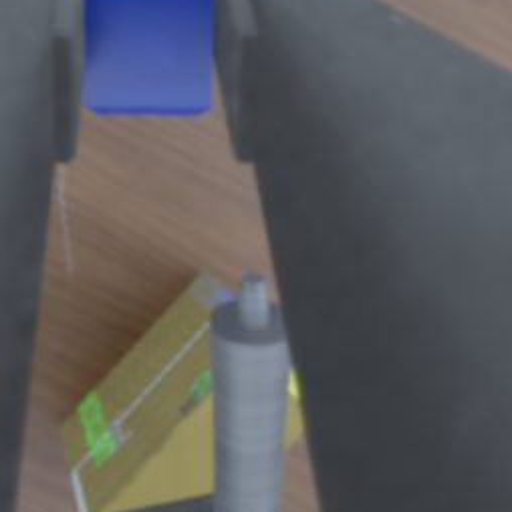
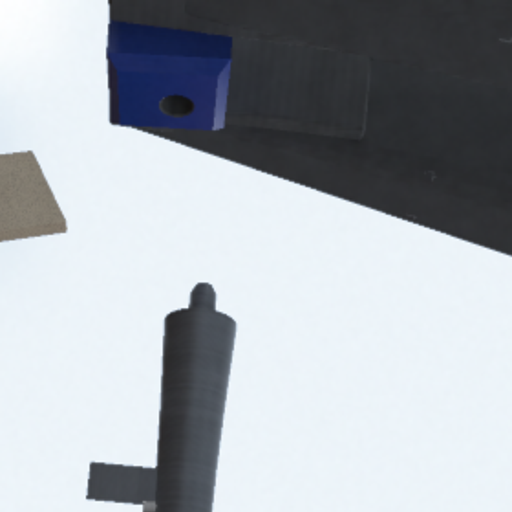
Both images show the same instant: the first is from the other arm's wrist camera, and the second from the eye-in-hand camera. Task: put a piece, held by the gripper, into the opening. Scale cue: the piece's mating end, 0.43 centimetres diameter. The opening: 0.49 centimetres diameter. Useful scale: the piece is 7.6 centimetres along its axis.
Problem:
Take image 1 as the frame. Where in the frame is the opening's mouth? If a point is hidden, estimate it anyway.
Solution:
(155, 100)
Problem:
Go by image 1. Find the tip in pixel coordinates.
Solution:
(253, 278)
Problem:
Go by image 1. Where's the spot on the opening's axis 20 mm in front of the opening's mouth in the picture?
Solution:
(154, 240)
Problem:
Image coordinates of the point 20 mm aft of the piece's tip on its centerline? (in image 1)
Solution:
(249, 410)
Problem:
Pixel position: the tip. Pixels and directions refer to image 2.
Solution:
(204, 286)
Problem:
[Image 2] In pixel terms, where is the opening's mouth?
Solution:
(176, 106)
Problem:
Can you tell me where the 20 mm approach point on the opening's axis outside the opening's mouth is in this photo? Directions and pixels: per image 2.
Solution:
(169, 228)
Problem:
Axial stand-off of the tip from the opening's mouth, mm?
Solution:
22 mm
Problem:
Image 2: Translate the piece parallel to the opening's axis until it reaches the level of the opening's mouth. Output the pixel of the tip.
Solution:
(210, 158)
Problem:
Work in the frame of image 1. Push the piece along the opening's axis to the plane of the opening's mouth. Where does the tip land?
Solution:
(258, 117)
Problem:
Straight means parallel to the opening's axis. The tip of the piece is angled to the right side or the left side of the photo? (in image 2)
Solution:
It is angled to the right side.
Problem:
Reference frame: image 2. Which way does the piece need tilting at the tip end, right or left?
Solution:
Left
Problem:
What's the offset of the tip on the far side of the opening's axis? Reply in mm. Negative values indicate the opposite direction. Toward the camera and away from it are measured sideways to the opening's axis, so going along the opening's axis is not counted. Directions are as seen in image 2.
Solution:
13
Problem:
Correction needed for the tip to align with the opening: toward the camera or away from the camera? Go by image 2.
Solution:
Toward
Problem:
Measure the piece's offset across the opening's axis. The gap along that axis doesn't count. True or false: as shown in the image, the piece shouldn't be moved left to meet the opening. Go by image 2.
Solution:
False
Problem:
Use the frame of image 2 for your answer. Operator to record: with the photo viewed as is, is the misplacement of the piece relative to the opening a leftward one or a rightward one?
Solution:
Rightward
